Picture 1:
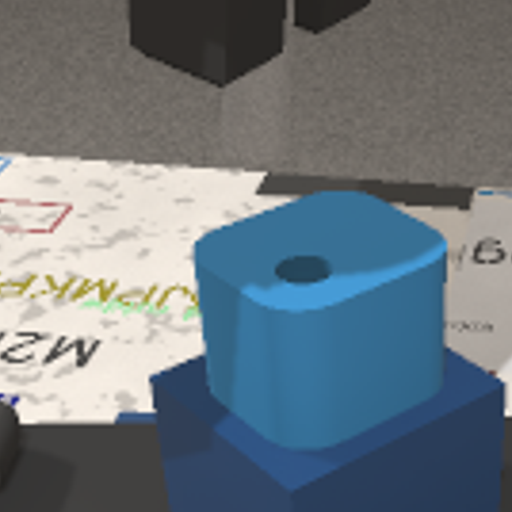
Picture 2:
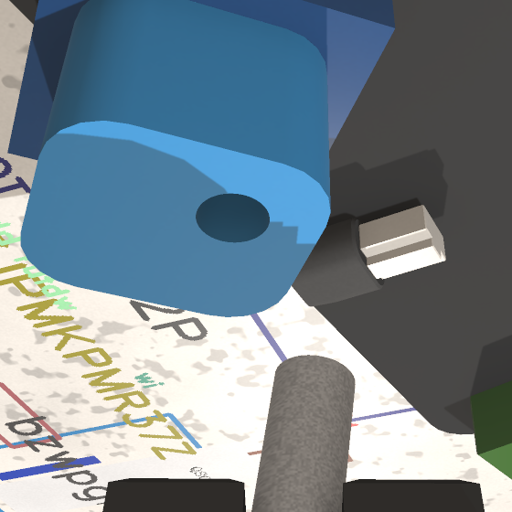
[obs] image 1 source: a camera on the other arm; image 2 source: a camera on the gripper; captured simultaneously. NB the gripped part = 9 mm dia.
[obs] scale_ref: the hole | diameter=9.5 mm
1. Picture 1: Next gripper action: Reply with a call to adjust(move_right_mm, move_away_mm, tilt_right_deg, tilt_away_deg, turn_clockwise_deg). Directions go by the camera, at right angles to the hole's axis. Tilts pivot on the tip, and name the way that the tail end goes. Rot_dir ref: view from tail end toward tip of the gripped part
adjust(6.1, 8.3, -6, -4, 0)
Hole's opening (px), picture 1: [304, 269]
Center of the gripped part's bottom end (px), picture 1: [255, 151]
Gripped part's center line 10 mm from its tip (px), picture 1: [257, 79]
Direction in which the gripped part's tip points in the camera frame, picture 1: [-0.10, 0.81, 0.58]
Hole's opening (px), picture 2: [232, 218]
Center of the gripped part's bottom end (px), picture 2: [314, 379]
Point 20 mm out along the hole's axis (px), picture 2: [223, 350]
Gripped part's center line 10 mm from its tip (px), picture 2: [304, 459]
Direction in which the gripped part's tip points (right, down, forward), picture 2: [0.13, -0.68, 0.72]
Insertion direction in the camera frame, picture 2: [0.01, -0.72, 0.69]
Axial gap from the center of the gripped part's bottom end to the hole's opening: 0.024 m
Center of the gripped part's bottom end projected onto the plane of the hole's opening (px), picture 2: [313, 218]
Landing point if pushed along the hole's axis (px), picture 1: [267, 298]
